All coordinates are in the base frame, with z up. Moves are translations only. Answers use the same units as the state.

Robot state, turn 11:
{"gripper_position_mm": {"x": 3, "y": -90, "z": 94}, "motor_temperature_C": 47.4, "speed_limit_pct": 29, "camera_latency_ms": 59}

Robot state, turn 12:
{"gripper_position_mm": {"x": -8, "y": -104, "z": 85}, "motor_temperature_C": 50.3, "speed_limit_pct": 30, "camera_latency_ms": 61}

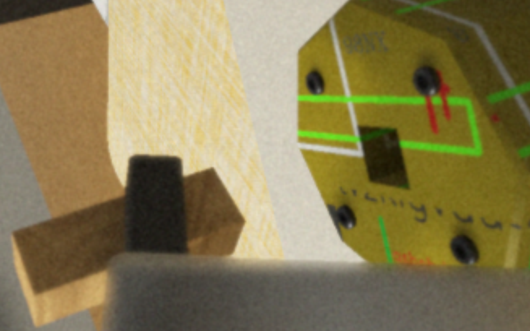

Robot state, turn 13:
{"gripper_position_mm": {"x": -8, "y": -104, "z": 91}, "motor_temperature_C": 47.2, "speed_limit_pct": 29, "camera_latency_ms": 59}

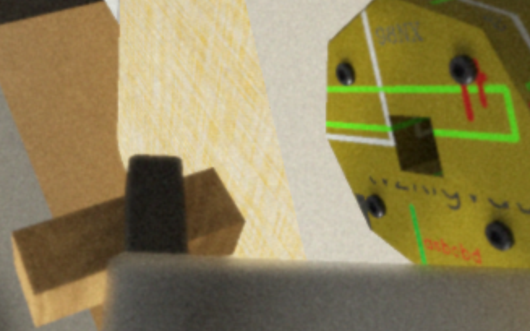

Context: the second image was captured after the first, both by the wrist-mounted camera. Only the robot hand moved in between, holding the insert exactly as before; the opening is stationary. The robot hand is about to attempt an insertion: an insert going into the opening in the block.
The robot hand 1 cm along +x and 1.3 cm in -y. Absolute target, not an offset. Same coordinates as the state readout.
{"x": 2, "y": -117, "z": 91}
